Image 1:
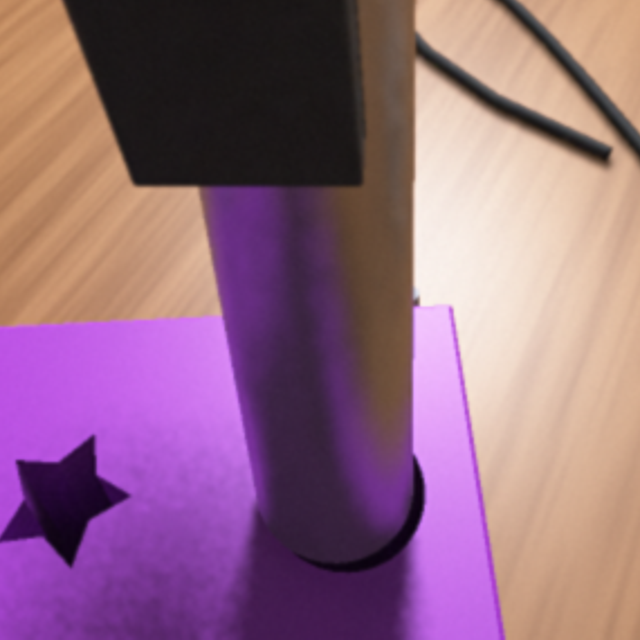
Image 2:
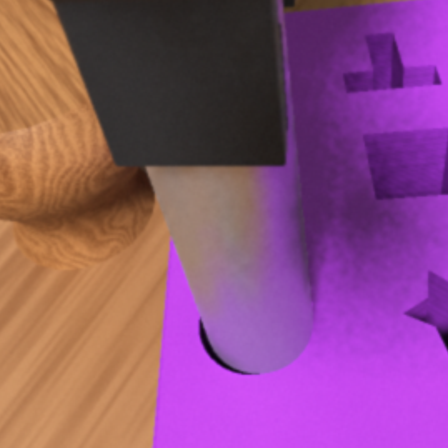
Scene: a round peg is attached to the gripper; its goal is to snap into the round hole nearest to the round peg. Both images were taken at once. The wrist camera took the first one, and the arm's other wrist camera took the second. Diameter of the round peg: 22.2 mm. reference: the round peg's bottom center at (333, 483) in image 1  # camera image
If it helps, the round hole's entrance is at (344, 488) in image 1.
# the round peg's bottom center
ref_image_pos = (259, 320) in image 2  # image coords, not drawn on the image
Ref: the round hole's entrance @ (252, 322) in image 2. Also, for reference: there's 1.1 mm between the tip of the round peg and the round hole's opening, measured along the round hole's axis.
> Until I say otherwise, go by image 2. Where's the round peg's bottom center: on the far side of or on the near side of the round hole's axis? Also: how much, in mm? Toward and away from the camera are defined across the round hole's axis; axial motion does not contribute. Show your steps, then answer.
Image 2: bottom at (259, 320), round hole at (252, 322)
Image 1: bottom at (333, 483), round hole at (344, 488)
Let g be the gap along the axis, d the offset away from image 2's camera, and s the offset to the right in image 2
s ≈ 1.5 mm
In image 2 it looks 0.2 mm out along the axis: 0.51 g + 0.86 d - 0.01 s = 0.2
In image 1 it looks 0.7 mm out along the axis: 0.42 g - 0.9 d - 0.07 s = 0.7
Solving: g = 1.1 mm, d = -0.4 mm
Answer: 0.4 mm to the near side

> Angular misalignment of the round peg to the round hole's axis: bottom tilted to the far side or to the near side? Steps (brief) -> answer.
Bottom at (259, 320)
50 mm back along its center line: (225, 173)
If it were straight, that would be at (229, 151)
The difference has a component of 19.3 px to the near side
At about 4.67 px/mm, that's 19.3 / 4.67 = 4.1 mm
Its tail end leans asin(4.1 / 50) = 5° that way, so its bottom points to the far side
Answer: far side

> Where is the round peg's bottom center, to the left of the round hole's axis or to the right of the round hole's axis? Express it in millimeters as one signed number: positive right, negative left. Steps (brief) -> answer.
Bottom at (259, 320), round hole at (252, 322)
Gap along the axis ≈ 1.1 mm
Pushed straight in, it lands at (259, 322)
Its miss has a component of 7.0 px right
Scale that way ≈ 4.81 px/mm
Offset = 7.0 / 4.81 = 1.5 mm
Answer: 1.5

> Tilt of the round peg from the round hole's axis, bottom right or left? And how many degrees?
1 degree right
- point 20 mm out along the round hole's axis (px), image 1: (337, 416)
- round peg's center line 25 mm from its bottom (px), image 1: (324, 374)
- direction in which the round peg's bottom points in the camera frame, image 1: [0.09, 0.79, 0.60]
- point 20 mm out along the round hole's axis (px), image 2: (241, 266)
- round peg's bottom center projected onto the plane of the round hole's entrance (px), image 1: (334, 487)
